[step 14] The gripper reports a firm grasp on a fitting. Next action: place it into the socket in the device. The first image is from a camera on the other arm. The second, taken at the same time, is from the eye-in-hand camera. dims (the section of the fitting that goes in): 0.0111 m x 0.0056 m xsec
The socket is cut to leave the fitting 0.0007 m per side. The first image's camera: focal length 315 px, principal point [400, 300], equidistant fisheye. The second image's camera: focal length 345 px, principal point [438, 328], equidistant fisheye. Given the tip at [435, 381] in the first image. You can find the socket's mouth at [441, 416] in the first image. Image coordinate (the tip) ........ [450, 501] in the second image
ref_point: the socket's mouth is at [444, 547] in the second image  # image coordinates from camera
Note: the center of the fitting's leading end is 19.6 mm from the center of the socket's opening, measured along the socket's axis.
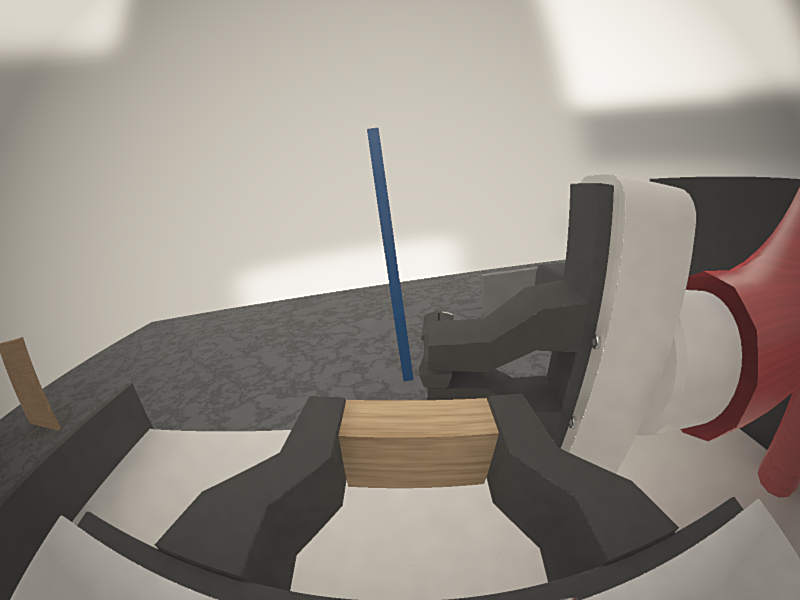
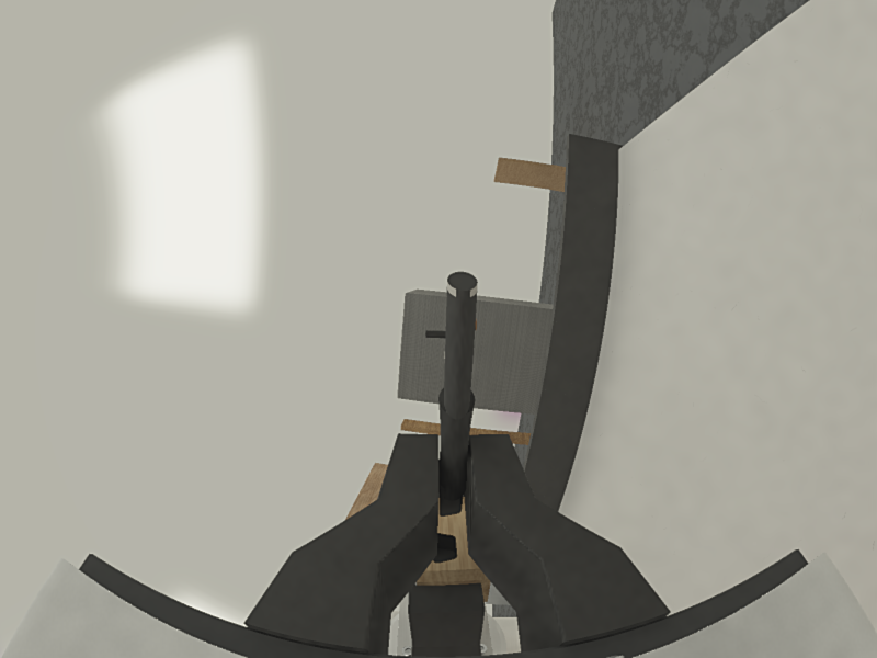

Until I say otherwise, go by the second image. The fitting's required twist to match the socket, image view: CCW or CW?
CCW

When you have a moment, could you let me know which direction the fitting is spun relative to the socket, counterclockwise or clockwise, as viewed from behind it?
Clockwise

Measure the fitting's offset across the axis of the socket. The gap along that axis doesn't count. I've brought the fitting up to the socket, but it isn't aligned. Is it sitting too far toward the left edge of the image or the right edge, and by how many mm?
The right edge, 2 mm

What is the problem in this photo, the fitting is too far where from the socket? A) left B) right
B

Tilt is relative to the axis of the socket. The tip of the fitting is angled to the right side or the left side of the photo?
It is angled to the left side.

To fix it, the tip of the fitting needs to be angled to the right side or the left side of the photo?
It needs to be angled to the right side.

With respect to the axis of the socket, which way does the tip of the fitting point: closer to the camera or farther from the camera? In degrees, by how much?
8° farther

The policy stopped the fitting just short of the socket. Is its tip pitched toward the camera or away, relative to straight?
Its tip is pitched away from the camera.

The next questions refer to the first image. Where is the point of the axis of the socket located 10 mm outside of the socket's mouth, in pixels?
[437, 395]

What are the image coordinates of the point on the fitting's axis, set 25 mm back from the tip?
[437, 347]

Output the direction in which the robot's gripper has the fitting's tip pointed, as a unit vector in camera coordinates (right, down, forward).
[-0.13, 0.33, -0.93]

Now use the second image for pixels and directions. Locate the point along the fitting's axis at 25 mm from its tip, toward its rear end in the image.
[455, 428]

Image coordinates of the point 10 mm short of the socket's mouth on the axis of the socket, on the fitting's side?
[444, 525]

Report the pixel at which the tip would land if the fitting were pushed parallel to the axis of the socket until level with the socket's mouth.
[449, 547]

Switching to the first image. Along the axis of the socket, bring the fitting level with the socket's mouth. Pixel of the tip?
[442, 420]

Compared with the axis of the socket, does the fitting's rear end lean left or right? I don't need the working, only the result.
right

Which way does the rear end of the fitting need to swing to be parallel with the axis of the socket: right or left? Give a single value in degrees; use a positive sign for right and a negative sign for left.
-7

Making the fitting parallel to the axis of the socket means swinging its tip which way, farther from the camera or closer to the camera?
farther

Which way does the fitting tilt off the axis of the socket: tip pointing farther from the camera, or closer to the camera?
closer
